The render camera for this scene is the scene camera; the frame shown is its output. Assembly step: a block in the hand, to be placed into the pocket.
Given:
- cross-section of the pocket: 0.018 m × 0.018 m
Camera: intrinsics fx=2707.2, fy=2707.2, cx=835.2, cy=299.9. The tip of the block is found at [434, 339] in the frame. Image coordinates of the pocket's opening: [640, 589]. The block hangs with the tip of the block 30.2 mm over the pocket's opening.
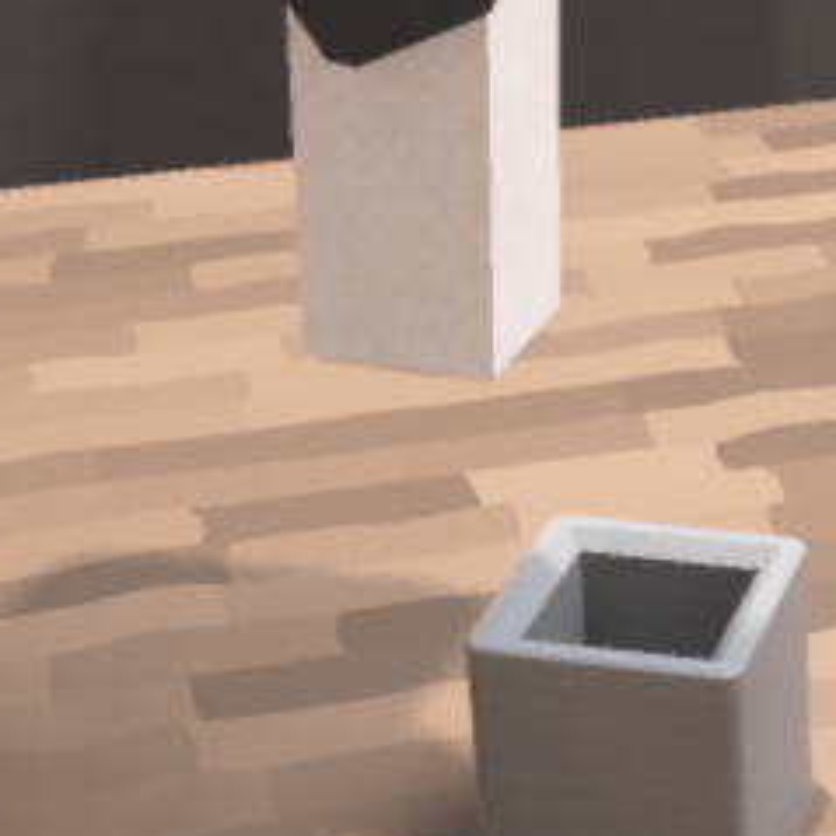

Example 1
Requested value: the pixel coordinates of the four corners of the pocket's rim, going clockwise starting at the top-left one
[578, 534], [759, 553], [706, 649], [514, 628]

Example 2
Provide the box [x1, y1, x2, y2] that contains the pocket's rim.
[514, 534, 759, 649]

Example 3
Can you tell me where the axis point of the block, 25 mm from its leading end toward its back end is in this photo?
[427, 56]

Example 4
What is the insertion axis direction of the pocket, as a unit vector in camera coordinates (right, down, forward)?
[0.02, 0.92, 0.40]

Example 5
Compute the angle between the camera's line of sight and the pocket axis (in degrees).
61°

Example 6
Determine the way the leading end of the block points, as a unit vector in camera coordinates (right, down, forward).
[-0.03, 0.92, 0.38]

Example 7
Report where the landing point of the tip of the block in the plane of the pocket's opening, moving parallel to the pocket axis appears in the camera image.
[461, 647]

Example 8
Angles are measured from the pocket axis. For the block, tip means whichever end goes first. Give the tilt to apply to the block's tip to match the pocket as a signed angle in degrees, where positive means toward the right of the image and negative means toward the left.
+3°

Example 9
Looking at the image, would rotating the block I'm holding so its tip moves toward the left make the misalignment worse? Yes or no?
Yes

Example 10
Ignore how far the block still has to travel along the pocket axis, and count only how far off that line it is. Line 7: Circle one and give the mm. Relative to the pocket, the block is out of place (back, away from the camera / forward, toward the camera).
Forward, toward the camera, 7.9 mm

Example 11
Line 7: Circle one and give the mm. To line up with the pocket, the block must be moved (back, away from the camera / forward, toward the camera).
Back, away from the camera, 7.9 mm

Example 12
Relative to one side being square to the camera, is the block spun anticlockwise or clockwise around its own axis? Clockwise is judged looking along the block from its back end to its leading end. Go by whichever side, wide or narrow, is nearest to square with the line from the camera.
clockwise

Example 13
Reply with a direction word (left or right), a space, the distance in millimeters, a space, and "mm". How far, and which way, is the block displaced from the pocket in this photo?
left 16.5 mm

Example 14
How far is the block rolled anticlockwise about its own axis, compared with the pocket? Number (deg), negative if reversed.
+1

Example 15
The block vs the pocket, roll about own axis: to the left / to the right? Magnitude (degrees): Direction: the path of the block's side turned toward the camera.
right, 1°
